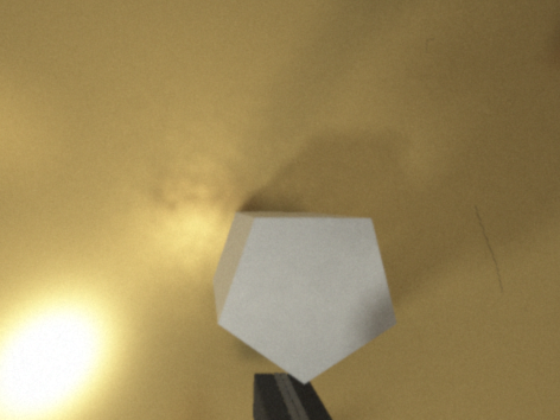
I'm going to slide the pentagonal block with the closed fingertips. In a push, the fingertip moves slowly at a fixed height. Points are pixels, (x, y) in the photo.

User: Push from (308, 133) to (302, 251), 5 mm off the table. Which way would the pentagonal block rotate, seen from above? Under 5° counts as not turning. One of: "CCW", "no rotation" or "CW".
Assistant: CW
